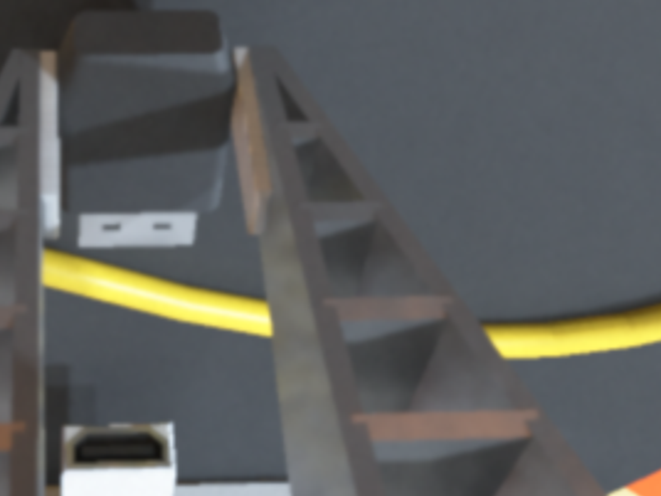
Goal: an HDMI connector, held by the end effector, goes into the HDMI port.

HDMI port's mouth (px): [118, 447]
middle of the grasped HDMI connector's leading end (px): [134, 231]
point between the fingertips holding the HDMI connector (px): [142, 69]
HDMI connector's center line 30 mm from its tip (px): [145, 69]
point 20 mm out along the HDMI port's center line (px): [121, 387]
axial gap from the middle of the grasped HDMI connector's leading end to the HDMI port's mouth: 54.3 mm
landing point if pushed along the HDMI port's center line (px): [121, 426]

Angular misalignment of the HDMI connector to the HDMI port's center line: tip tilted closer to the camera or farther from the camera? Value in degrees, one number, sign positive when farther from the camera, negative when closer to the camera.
-1

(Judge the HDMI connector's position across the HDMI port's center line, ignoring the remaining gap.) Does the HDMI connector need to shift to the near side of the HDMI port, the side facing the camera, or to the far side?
near

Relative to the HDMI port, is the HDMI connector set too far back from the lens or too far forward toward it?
Too far back from the lens, 3.5 mm.

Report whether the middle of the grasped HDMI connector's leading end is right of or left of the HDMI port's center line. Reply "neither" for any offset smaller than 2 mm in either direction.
neither
